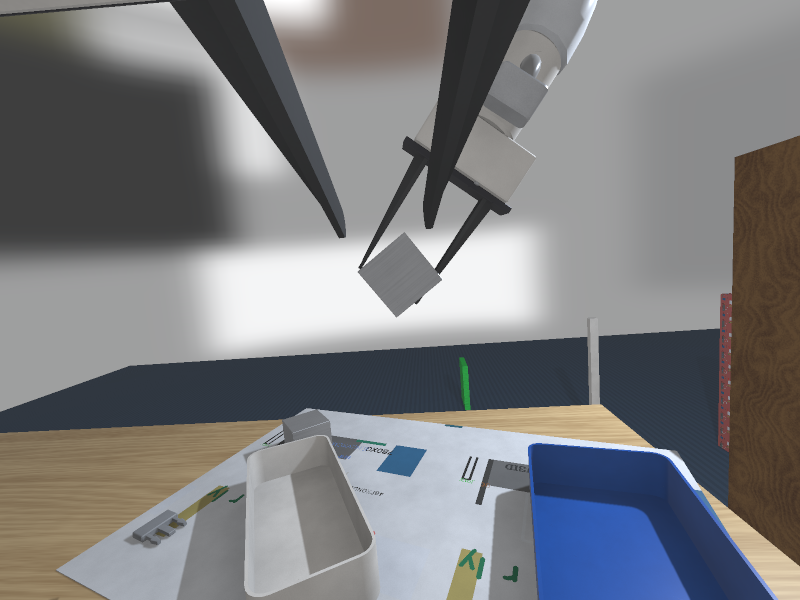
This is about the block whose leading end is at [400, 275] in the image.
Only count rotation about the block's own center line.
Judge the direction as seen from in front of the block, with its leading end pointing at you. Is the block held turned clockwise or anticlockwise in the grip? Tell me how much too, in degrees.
clockwise, 18 degrees
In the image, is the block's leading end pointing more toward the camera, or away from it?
toward
